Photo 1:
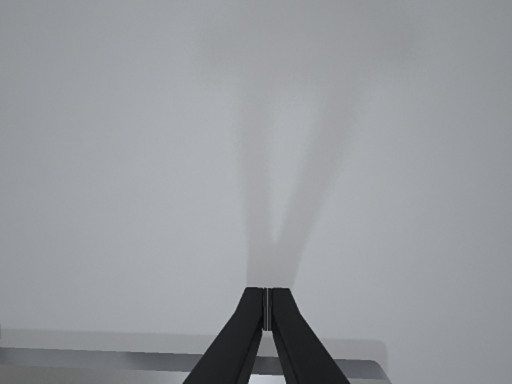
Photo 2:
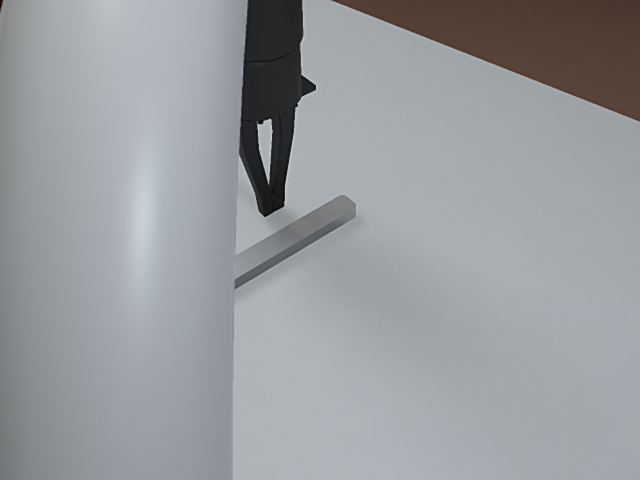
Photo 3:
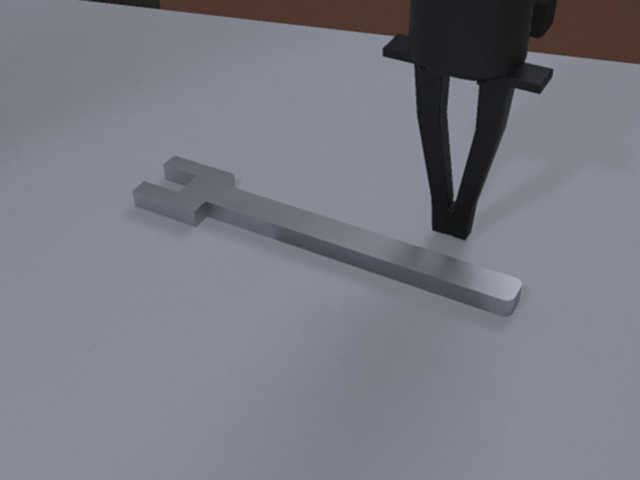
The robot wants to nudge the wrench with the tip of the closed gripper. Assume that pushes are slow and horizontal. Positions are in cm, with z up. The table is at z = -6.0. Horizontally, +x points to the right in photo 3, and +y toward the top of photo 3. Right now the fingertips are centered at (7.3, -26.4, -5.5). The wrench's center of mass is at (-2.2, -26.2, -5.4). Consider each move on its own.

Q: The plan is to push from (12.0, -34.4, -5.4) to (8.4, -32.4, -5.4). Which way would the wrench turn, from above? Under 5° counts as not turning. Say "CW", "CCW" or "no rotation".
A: no rotation

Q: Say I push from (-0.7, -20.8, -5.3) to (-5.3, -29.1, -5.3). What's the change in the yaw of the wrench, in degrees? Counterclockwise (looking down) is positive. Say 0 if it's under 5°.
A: 20

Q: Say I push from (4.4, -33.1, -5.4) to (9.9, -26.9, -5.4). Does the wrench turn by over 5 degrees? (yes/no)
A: yes

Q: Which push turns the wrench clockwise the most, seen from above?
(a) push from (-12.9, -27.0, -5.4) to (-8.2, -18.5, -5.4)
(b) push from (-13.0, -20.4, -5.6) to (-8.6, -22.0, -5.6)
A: (a)

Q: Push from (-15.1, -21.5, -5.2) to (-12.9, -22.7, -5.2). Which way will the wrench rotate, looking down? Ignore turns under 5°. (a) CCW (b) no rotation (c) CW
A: b

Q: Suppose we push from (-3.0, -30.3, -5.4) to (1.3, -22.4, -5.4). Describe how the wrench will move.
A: It slides, and turns counterclockwise by about 20° (seen from above).

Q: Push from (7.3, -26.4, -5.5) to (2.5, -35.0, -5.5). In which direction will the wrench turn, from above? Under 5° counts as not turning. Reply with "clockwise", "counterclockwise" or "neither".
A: clockwise

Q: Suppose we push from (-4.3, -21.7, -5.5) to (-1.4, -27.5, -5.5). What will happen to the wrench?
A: It slides along with almost no turn.

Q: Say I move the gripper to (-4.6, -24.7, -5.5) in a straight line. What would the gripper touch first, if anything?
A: The wrench

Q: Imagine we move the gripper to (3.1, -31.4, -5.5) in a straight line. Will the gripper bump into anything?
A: Yes

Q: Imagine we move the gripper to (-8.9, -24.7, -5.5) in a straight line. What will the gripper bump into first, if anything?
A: The wrench
